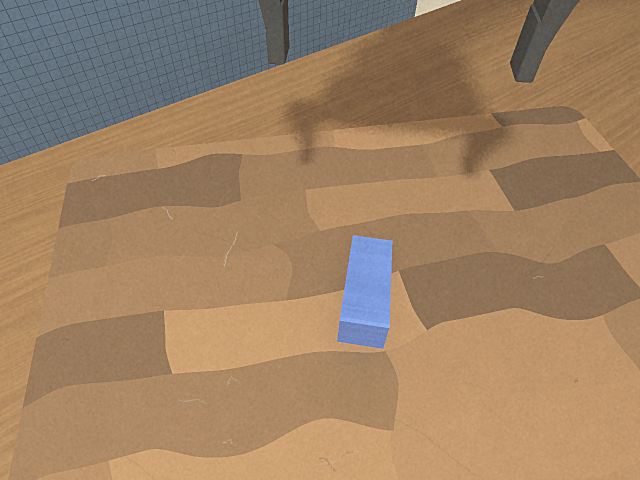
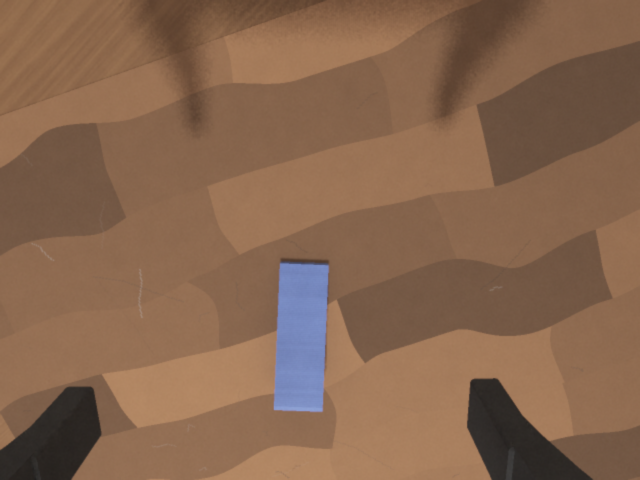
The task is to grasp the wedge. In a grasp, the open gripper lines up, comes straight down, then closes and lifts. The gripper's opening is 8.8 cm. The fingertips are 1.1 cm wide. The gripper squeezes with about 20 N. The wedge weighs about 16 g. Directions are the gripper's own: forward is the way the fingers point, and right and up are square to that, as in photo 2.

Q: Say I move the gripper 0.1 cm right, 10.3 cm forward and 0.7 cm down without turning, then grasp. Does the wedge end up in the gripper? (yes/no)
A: no

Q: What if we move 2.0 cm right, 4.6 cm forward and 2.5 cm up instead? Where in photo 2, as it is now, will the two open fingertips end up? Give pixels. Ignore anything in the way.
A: [215, 252] and [488, 247]

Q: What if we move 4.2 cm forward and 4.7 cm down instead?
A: [173, 450] and [421, 445]

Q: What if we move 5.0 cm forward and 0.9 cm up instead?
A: [163, 293] and [422, 288]

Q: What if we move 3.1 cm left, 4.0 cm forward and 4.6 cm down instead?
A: [83, 453] and [335, 448]

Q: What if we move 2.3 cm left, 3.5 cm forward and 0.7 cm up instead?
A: [73, 321] and [359, 315]
